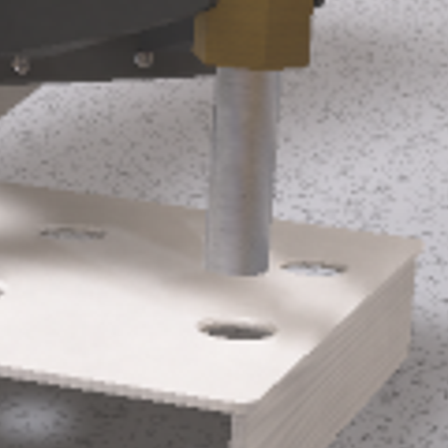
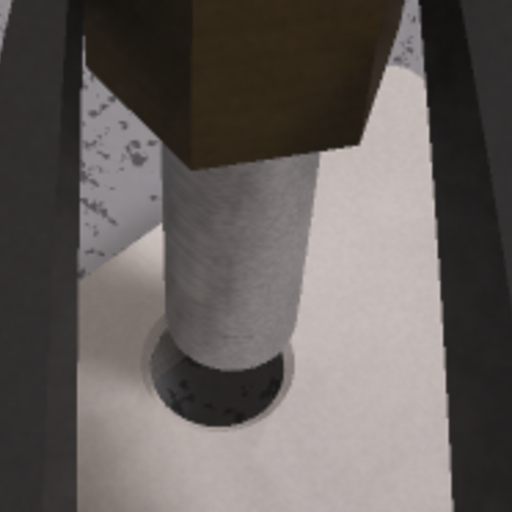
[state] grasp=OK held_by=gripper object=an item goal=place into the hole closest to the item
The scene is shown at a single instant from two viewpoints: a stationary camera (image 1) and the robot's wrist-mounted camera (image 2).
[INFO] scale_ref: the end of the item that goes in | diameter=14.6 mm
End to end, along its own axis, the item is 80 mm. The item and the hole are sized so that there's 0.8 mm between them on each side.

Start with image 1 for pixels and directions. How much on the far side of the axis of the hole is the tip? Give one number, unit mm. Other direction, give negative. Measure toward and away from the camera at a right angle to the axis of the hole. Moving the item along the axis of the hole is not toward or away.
0
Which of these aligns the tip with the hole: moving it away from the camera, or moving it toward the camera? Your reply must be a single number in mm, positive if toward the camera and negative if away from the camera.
0
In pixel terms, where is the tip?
(235, 267)
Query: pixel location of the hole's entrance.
(236, 327)
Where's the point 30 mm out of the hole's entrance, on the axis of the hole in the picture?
(246, 194)
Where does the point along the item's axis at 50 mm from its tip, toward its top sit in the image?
(251, 43)
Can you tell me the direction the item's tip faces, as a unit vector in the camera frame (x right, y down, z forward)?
[-0.08, 0.99, 0.09]
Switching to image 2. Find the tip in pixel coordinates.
(231, 311)
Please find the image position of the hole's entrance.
(217, 362)
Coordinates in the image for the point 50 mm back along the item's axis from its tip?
(247, 18)
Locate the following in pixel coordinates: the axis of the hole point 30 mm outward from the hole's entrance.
(223, 232)
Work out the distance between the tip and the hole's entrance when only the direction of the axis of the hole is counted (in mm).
14 mm
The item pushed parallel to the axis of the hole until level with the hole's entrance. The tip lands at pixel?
(228, 364)
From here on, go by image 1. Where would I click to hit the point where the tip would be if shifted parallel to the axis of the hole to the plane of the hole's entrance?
(231, 328)
